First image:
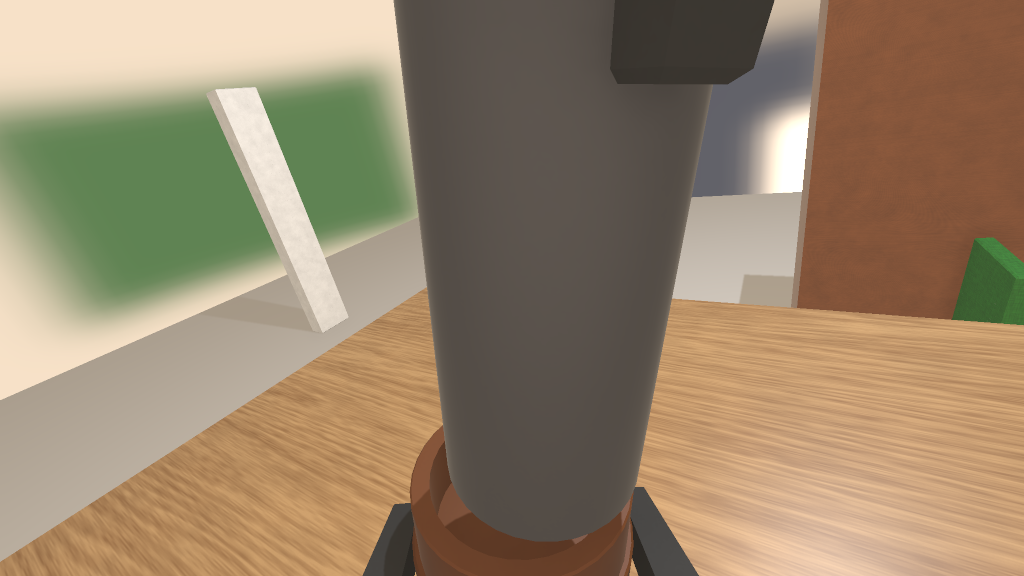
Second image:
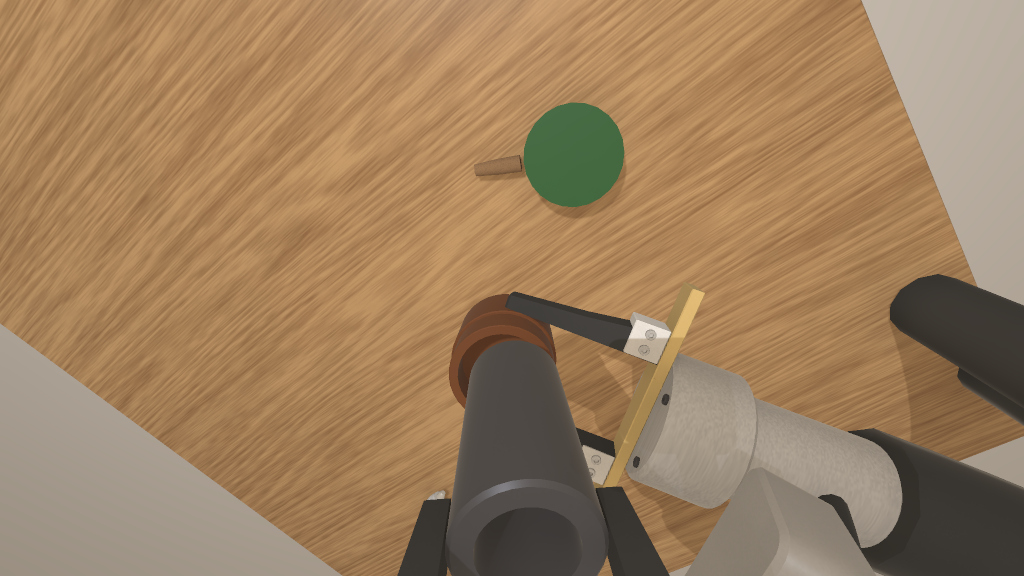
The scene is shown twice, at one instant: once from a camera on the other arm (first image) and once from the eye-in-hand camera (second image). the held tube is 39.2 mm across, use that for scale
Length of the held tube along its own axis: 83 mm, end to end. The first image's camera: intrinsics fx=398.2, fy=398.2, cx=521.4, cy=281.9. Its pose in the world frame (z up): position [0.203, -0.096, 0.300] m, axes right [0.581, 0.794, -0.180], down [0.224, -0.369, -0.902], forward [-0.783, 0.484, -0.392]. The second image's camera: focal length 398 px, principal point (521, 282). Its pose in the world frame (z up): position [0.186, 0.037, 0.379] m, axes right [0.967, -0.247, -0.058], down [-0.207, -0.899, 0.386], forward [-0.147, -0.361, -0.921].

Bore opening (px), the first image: (521, 466)
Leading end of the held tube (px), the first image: (542, 445)
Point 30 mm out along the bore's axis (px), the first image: (518, 356)
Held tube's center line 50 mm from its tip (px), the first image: (549, 214)
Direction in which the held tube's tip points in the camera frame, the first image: [0.00, 0.90, 0.44]
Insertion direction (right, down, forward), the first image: [0.02, 0.92, 0.40]
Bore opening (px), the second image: (502, 376)
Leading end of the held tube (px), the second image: (514, 382)
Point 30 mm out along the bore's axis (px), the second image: (499, 412)
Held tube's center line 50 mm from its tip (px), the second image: (520, 459)
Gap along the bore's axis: 10.7 mm
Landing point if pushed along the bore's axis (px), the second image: (514, 371)
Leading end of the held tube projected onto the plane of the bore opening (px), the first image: (541, 482)

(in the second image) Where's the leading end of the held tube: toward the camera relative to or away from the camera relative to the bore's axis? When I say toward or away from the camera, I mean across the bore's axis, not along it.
Toward

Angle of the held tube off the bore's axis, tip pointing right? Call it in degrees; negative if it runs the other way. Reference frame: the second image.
-3

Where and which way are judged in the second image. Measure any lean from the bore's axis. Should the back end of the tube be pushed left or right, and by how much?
Left, 3°

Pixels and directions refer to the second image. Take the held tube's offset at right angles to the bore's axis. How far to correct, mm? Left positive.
5.6 mm

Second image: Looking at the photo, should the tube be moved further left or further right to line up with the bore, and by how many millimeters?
Further left, 5.6 mm
